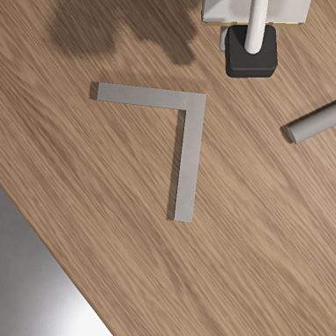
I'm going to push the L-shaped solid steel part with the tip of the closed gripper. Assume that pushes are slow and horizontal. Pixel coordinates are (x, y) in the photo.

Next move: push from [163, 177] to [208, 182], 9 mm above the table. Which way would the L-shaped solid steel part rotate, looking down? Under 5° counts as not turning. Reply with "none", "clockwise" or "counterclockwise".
counterclockwise
